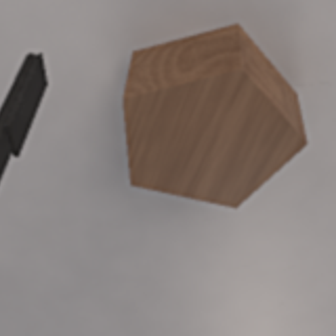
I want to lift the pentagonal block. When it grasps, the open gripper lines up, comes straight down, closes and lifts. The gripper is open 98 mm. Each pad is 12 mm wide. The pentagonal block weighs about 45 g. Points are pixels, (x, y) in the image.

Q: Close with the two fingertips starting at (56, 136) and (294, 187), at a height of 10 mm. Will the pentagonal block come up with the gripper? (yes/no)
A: yes
